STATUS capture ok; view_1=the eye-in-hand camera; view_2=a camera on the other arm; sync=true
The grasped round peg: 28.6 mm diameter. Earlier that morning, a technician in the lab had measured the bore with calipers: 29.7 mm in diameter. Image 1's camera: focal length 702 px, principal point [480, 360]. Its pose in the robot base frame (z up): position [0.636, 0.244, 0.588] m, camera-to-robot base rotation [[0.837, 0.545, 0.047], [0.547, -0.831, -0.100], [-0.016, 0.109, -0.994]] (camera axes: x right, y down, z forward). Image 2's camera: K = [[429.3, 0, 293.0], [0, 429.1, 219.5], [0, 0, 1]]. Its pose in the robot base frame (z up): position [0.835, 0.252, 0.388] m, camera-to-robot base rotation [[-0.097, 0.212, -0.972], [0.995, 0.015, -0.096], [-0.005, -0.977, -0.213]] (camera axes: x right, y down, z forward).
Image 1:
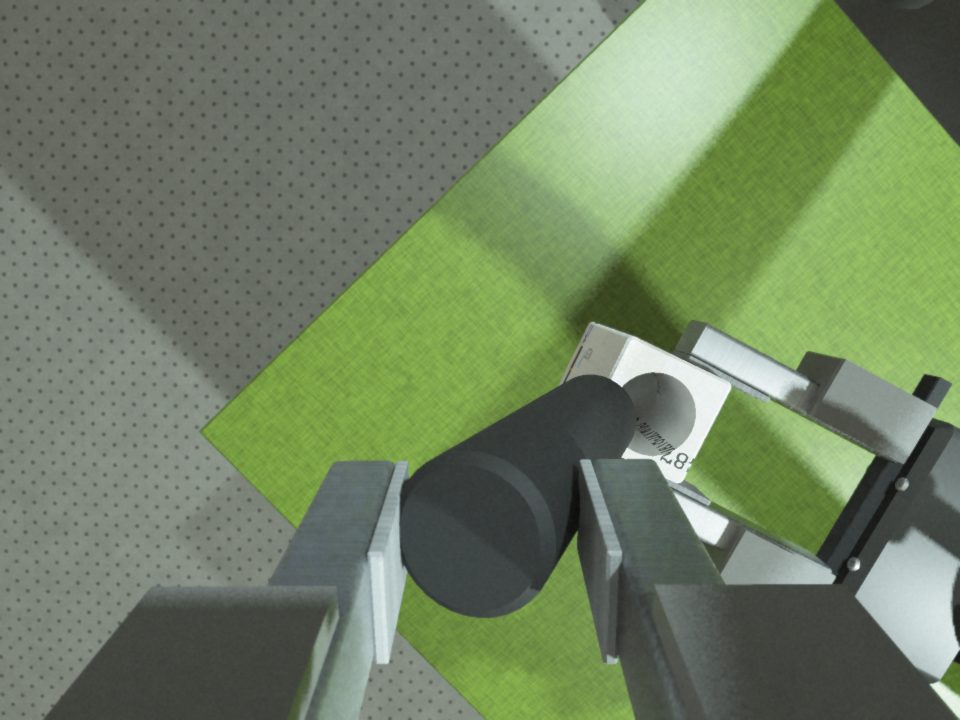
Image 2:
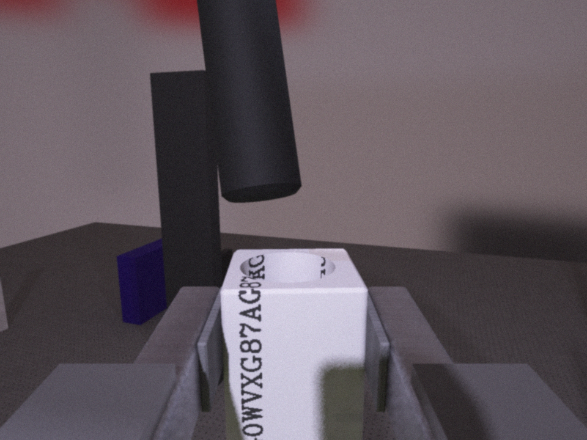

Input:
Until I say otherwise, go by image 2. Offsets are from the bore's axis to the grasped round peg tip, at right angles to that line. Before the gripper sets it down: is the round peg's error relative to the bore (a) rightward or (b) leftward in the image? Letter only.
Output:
b
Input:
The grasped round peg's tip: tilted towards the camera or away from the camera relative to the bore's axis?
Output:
Towards
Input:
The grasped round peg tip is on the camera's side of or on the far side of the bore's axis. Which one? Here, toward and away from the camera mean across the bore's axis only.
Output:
Far side
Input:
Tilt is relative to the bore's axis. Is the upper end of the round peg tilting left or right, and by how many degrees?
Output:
Left, 7 degrees
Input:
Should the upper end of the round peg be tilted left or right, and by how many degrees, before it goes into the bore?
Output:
Right, 7 degrees
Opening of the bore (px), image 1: [653, 414]
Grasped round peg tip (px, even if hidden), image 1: [592, 417]
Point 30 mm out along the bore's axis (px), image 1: [676, 432]
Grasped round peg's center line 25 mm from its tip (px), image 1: [577, 432]
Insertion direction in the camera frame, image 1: [0.01, -0.11, 0.99]
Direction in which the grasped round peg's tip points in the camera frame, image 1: [0.32, -0.09, 0.94]
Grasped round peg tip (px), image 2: [262, 196]
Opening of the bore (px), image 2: [287, 265]
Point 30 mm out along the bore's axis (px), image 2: [287, 169]
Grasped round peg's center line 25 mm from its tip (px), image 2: [253, 128]
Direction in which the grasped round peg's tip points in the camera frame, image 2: [0.14, 0.99, -0.07]
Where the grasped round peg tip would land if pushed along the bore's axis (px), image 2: [263, 246]
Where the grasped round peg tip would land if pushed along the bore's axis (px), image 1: [584, 407]
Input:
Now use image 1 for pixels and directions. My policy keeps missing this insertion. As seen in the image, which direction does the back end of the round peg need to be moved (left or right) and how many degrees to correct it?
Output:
Right, 18 degrees
